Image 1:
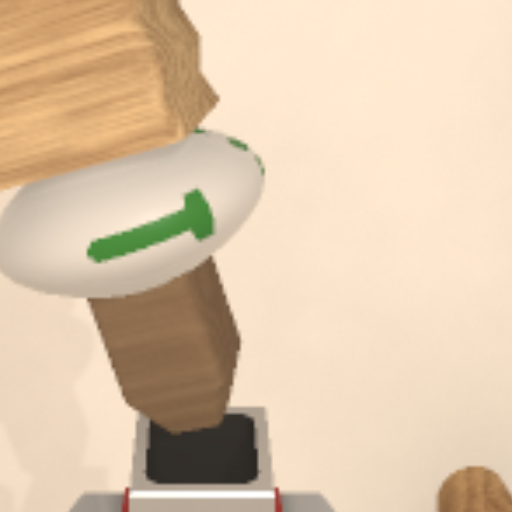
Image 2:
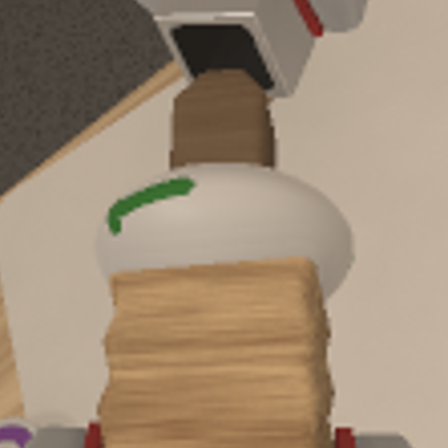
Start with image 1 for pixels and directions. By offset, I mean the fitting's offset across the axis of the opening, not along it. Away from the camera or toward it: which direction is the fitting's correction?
Toward the camera.
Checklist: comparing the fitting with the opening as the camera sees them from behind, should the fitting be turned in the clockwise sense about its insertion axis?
No
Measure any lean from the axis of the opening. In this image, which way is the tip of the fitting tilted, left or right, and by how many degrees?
Right, 17.9 degrees
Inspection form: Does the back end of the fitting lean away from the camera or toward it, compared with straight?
The back end leans 8.4° away from the camera.
